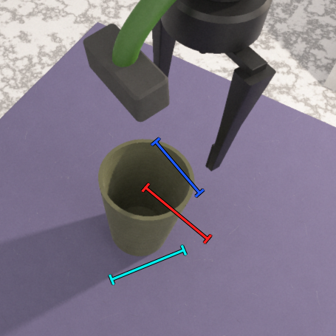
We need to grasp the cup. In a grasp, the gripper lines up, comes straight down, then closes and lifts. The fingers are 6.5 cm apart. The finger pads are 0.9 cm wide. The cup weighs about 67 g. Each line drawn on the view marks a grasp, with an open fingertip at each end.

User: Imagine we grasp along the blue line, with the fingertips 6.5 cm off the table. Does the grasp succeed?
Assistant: No.
